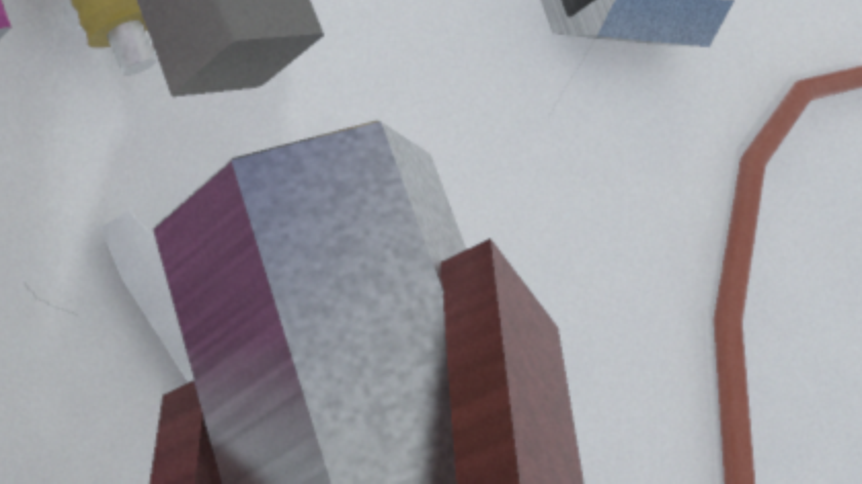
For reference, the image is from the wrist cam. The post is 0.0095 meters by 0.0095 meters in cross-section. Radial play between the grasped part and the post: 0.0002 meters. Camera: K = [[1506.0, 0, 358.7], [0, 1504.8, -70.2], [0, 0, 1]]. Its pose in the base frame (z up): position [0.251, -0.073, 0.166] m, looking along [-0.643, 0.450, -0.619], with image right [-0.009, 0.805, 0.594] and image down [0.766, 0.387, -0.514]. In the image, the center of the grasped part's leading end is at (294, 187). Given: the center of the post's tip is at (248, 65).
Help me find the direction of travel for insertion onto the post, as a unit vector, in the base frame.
[-0.89, -0.46, 0.00]
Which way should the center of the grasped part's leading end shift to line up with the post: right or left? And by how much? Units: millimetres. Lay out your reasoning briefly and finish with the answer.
Leading end at (294, 187), post at (248, 65)
Gap along the axis ≈ 10.3 mm
Pushed straight on, it lands at (248, 66)
Its miss has a component of 0.4 px left
Scale that way ≈ 12.9 px/mm
Offset = 0.4 / 12.9 = 0.0 mm
Answer: 0.0 mm
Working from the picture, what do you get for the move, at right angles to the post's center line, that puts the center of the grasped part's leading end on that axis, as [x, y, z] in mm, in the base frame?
[0.0, -0.1, 0.1]
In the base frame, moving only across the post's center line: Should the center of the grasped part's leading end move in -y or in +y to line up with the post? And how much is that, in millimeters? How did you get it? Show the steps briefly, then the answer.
Move right ≈ 0.0 mm, along [-0.34, 0.66, 0.67]
Move away from the camera ≈ -0.2 mm, along [-0.31, 0.60, -0.74]
y: 0.0 × 0.66 + -0.2 × 0.6 = -0.1 mm
Answer: -y, 0.1 mm
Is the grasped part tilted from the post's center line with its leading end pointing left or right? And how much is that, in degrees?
Right, 3°
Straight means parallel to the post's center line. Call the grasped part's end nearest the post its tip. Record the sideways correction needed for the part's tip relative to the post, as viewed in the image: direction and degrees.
Left, 3°
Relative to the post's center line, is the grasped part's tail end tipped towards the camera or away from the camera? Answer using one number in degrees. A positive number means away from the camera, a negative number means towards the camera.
-6
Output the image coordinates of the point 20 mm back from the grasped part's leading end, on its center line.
(379, 448)
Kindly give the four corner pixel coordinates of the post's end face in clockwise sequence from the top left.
(167, 97), (233, 40), (328, 33), (260, 87)
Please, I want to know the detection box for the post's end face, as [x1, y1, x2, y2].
[167, 33, 328, 97]
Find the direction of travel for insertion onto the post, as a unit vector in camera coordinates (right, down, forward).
[-0.37, -0.86, 0.36]
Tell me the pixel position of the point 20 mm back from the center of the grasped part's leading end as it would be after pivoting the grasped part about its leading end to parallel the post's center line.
(392, 447)
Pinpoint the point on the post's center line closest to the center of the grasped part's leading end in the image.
(294, 186)
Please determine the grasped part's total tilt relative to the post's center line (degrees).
6°
